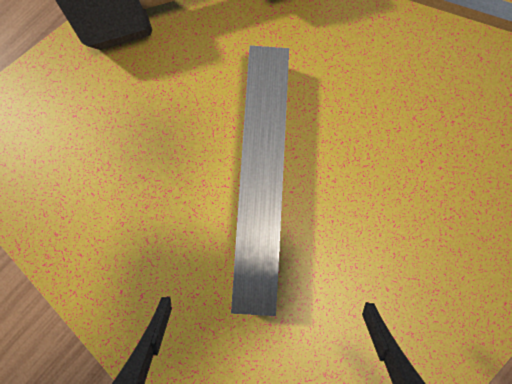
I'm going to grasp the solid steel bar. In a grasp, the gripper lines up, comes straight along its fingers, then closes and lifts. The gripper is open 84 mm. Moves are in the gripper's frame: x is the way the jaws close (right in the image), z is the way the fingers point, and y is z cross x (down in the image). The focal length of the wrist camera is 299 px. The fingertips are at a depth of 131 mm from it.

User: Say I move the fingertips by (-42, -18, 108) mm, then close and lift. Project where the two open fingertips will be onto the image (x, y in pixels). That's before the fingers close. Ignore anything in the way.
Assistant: (148, 165) and (264, 170)

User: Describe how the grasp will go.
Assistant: A finger hits the solid steel bar on the way in.

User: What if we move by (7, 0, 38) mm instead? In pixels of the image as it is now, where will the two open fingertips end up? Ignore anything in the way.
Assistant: (201, 248) and (353, 253)

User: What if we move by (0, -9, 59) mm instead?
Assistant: (194, 214) and (334, 219)
